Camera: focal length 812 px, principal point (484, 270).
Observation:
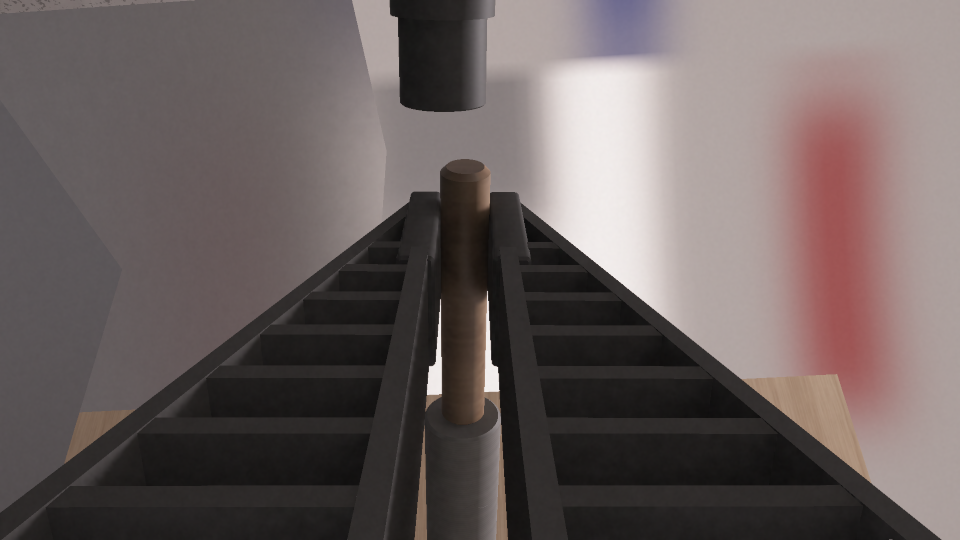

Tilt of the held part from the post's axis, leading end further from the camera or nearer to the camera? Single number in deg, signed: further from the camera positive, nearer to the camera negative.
-7
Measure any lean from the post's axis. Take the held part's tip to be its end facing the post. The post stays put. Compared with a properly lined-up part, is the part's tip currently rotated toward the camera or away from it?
The tip is rotated 7° toward the camera.
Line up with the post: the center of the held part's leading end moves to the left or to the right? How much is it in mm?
right, 4.0 mm
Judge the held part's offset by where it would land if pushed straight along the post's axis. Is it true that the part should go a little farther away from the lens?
Yes
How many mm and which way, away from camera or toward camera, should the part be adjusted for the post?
1.5 mm away from the camera.
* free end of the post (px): (465, 166)
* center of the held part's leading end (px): (443, 103)
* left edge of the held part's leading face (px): (400, 103)
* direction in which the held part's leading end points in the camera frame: [-0.02, 0.92, 0.39]
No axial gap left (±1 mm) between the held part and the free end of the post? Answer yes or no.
no
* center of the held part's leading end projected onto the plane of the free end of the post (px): (443, 169)
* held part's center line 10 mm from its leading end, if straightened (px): (442, 45)
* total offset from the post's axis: 4.3 mm
